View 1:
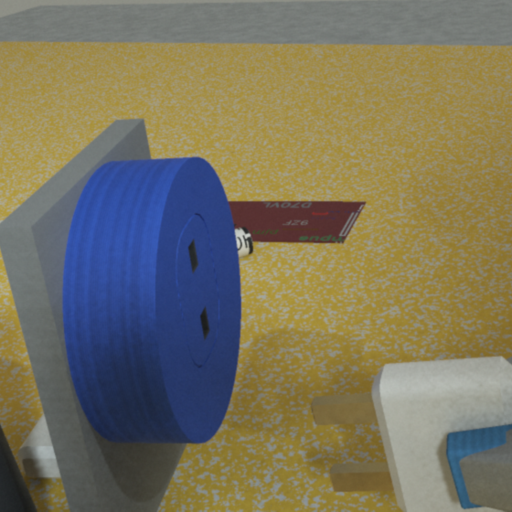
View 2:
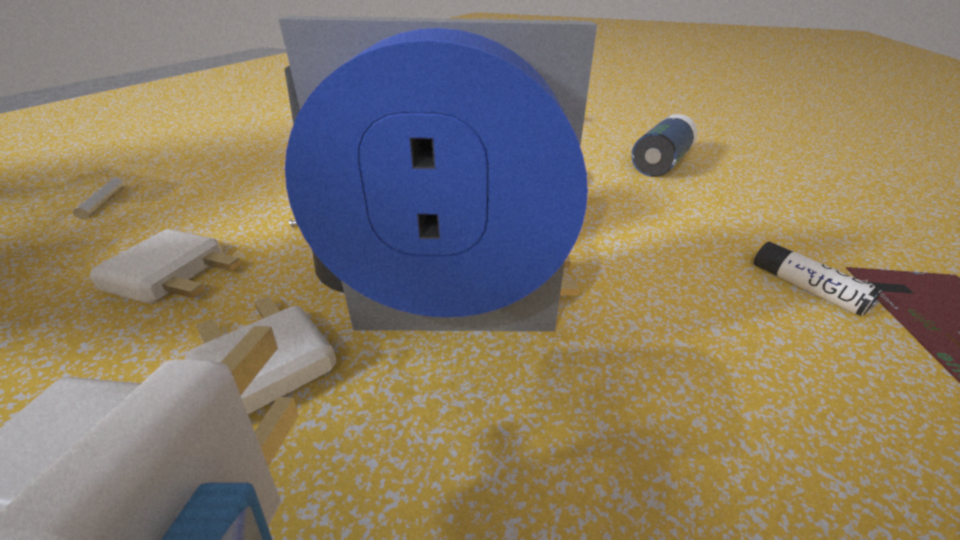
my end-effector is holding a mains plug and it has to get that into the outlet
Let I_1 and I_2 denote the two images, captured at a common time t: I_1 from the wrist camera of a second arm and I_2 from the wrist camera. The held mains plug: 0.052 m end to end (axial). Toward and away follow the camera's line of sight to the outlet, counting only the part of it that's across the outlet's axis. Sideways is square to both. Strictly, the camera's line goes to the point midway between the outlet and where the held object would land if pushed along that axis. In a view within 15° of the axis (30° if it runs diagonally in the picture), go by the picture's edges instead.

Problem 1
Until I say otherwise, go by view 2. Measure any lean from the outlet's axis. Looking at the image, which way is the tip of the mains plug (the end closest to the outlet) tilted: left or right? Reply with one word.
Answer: right
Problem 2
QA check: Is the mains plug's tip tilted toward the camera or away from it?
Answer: The tip is tilted 4° away from the camera.
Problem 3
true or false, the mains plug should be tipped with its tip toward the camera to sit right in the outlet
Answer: true
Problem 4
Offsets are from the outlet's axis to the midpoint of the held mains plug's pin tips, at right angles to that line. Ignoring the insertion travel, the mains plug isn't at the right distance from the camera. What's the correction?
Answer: Bring it closer to the camera.
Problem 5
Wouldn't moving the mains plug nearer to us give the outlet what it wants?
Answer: Yes
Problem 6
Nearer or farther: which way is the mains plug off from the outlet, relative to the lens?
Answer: Farther
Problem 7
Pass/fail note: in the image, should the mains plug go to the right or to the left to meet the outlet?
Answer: To the right
